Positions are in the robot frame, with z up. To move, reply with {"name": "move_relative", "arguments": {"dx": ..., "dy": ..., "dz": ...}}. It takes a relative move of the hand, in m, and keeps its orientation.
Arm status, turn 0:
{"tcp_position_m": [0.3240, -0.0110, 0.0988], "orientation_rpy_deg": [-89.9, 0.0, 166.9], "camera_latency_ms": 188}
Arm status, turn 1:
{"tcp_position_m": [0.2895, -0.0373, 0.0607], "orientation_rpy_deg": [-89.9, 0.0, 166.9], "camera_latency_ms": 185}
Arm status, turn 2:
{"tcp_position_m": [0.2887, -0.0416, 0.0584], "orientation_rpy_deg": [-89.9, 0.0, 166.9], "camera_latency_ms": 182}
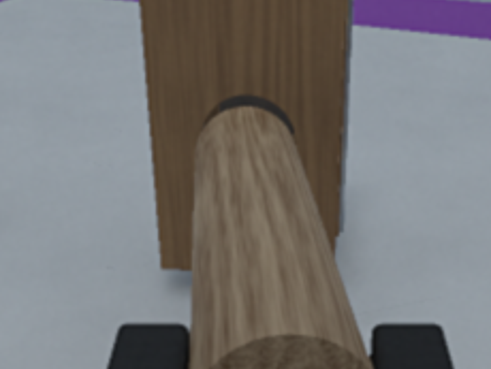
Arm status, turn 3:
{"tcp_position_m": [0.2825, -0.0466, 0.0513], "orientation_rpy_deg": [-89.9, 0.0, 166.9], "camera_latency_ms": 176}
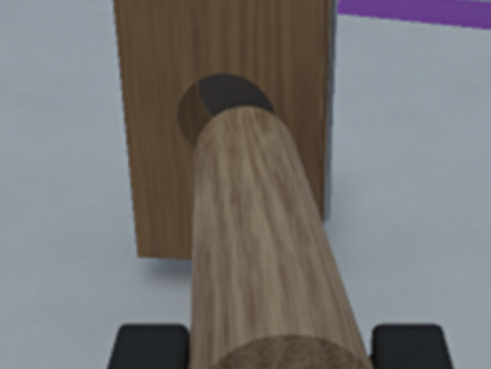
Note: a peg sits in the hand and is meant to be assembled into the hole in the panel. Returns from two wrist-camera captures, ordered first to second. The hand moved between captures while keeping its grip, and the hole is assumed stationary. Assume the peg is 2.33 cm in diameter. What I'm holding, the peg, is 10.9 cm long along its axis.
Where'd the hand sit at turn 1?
[0.2895, -0.0373, 0.0607]
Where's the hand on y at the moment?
-0.0466 m
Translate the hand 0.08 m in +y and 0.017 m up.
{"name": "move_relative", "arguments": {"dx": 0.0000, "dy": 0.0800, "dz": 0.0170}}
